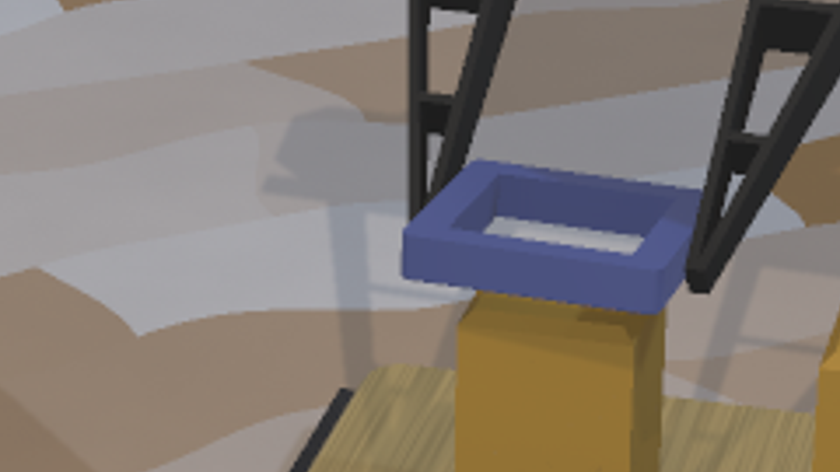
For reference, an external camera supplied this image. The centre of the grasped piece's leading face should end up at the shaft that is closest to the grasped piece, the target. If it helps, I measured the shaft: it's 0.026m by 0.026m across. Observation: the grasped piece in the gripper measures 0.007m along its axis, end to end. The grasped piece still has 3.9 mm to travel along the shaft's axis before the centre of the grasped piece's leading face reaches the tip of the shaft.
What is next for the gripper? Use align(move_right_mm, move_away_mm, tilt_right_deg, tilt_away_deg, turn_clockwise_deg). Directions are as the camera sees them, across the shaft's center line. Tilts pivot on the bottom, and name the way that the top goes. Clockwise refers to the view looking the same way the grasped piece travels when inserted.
align(0.6, -1.6, -2, -5, -3)

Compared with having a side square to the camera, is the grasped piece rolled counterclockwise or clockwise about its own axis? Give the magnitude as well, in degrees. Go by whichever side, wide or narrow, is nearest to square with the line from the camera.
Clockwise, 13.7°
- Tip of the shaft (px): (564, 286)
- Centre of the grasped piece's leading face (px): (561, 256)
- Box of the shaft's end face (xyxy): [474, 247, 653, 326]
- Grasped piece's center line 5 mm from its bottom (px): (563, 224)
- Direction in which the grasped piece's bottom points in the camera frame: [-0.06, 0.94, 0.34]
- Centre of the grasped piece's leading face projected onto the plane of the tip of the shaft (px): (560, 281)
